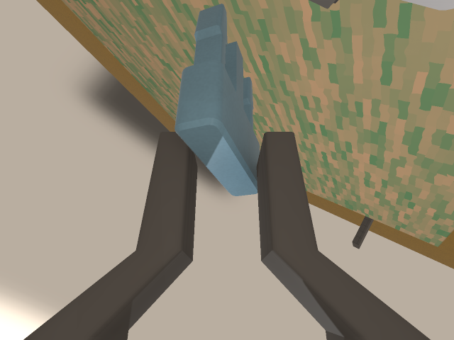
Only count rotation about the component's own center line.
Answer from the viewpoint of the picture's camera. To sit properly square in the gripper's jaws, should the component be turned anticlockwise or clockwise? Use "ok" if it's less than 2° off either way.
Clockwise
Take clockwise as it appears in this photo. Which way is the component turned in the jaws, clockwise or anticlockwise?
Anticlockwise
